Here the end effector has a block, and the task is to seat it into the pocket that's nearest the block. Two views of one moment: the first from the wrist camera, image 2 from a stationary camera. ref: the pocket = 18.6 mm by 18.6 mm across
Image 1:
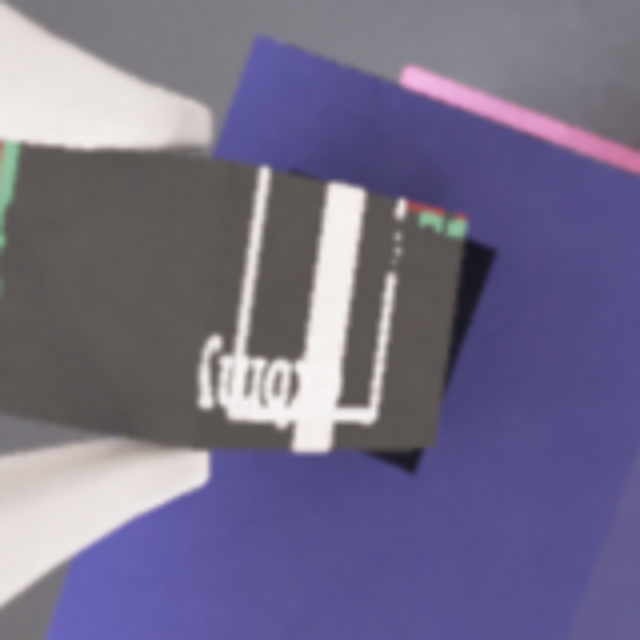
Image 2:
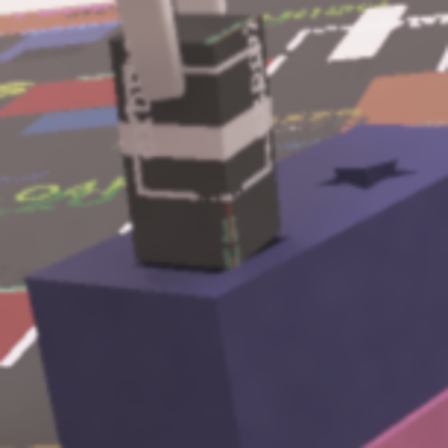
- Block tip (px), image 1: (347, 317)
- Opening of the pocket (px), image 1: (351, 319)
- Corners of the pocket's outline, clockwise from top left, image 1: (290, 167), (498, 250), (414, 475), (212, 385)
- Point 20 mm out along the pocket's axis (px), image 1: (244, 315)
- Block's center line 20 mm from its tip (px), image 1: (217, 302)
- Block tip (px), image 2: (209, 245)
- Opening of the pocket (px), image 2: (211, 251)
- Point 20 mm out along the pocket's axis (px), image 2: (190, 131)
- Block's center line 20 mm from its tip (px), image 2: (197, 125)
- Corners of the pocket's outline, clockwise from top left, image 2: (131, 266), (205, 230), (291, 237), (218, 274)
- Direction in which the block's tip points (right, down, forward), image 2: [0.06, 0.92, 0.39]
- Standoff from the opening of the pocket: 1 mm
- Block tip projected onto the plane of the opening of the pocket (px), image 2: (210, 252)
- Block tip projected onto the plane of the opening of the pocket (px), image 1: (352, 317)
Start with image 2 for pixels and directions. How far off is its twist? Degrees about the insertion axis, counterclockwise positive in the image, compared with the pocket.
+14
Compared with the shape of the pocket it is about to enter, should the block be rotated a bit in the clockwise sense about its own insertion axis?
Yes
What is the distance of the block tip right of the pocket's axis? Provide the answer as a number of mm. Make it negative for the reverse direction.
0
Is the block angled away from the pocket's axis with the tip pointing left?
Yes
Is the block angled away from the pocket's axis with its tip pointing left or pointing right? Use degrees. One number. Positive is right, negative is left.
-4
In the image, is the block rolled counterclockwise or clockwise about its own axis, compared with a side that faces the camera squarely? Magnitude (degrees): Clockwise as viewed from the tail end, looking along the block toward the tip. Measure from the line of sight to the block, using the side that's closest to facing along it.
28 degrees clockwise
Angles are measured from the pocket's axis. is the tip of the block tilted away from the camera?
yes
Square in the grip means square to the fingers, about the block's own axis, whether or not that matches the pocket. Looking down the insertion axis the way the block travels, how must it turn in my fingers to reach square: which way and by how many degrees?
Counterclockwise, 6 degrees
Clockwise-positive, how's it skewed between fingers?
+6°
